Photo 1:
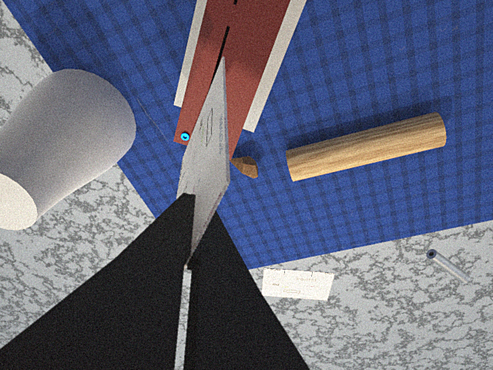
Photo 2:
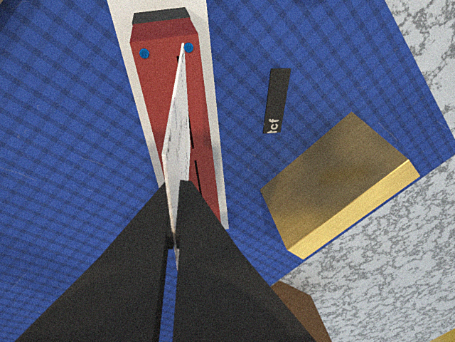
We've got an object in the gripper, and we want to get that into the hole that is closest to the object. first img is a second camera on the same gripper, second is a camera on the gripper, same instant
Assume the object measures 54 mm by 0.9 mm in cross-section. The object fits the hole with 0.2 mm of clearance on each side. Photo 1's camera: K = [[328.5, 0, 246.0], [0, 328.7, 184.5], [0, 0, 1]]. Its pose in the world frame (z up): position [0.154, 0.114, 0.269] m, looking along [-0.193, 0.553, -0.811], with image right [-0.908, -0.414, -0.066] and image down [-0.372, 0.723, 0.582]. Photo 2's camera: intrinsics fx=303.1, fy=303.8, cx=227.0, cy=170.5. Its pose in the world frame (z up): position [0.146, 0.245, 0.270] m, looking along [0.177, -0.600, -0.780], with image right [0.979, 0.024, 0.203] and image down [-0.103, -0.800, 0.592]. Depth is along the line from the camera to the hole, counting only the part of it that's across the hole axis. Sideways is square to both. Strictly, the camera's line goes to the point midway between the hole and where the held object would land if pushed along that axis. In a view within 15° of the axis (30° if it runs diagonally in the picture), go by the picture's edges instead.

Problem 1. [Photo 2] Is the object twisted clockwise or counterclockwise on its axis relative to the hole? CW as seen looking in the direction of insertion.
clockwise
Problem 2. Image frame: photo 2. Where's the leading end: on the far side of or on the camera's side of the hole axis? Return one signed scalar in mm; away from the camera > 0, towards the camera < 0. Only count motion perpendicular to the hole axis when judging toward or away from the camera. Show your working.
Photo 2: leading end at [186, 100], hole at [186, 107]
Photo 1: leading end at [201, 112], hole at [211, 85]
Let g be the gap along the axis, d the offset away from photo 2's camera, and s the offset to the right in photo 2
s ≈ 0.9 mm
In photo 2 it looks -3.2 mm out along the axis: 0.43 g + 0.9 d - 0.01 s = -3.2
In photo 1 it looks 12.7 mm out along the axis: 0.36 g - 0.91 d + 0.18 s = 12.7
Solving: g = 11.7 mm, d = -9.1 mm
Answer: -9.1
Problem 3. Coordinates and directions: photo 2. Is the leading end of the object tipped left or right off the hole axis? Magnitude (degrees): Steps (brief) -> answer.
Leading end at [186, 100]
50 mm back along its center line: [181, 159]
If it were straight, that would be at [200, 156]
The difference has a component of 19.0 px left
At about 2.74 px/mm, that's 19.0 / 2.74 = 6.9 mm
Its tail end leans asin(6.9 / 50) = 8° that way, so its leading end points right
Answer: right, 8°
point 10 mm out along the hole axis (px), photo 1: [208, 93]
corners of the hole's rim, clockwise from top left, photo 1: [226, 27], [229, 29], [199, 132], [196, 132]
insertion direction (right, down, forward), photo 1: [0.07, -0.58, 0.81]
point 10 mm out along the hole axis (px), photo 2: [188, 115]
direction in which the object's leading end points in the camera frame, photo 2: [-0.07, -0.61, 0.79]
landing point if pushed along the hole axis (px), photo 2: [184, 91]
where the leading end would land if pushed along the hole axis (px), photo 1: [205, 102]
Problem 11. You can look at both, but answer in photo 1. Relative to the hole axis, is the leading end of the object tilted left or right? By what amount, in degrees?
left, 8°
